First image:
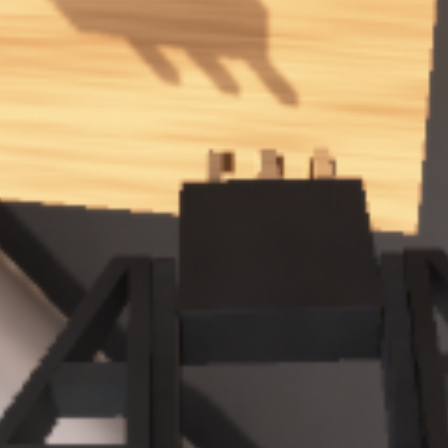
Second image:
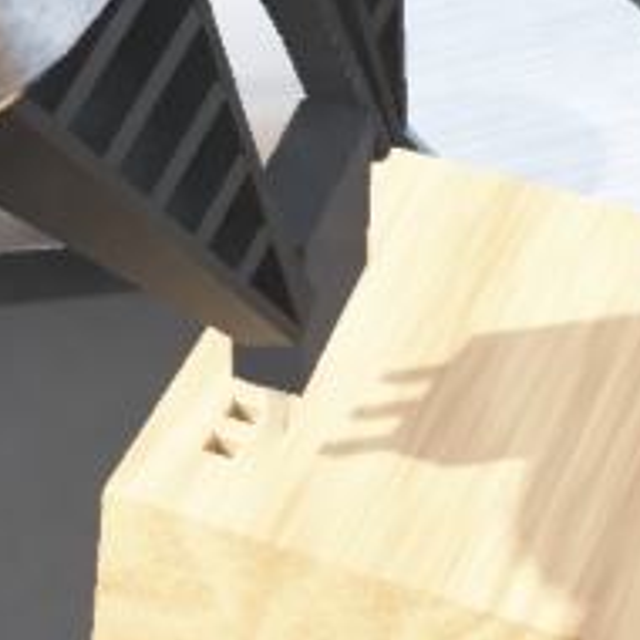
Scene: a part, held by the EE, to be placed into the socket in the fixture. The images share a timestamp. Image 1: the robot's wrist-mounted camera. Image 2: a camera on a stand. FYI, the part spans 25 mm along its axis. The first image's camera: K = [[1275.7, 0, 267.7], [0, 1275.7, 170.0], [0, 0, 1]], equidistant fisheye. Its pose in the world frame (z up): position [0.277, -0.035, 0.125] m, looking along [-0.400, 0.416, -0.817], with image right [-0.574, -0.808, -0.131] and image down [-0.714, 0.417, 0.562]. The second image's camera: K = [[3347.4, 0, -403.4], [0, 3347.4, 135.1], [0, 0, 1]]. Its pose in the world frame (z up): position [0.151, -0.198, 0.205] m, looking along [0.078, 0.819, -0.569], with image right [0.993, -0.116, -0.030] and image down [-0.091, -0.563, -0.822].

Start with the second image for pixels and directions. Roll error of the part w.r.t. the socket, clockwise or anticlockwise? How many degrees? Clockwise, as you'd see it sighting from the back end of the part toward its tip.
0.0°
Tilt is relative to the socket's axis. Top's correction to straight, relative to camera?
9.4° away from the camera.
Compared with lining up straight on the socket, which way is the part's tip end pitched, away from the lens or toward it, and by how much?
Away from the lens, 9.4°
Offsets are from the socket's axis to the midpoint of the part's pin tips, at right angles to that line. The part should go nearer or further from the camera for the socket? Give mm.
Further, 1.5 mm.
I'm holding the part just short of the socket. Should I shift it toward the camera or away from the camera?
I should shift it away from the camera.
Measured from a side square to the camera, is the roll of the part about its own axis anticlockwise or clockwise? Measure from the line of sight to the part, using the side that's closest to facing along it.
clockwise
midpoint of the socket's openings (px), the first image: (270, 166)
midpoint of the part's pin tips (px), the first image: (267, 155)
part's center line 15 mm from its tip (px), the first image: (275, 255)
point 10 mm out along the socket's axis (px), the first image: (256, 226)
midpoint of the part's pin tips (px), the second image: (298, 384)
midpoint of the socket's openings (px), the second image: (245, 410)
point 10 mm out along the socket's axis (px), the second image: (254, 318)
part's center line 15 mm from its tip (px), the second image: (301, 260)
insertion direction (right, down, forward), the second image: [0.03, 0.82, 0.57]
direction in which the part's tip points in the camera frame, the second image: [0.13, 0.72, 0.68]
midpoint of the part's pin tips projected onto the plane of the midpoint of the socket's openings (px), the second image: (293, 427)
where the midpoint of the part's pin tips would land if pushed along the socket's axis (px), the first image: (273, 129)
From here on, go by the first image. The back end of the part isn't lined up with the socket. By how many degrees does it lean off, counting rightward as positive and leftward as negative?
+10.0°
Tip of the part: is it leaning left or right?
Left.
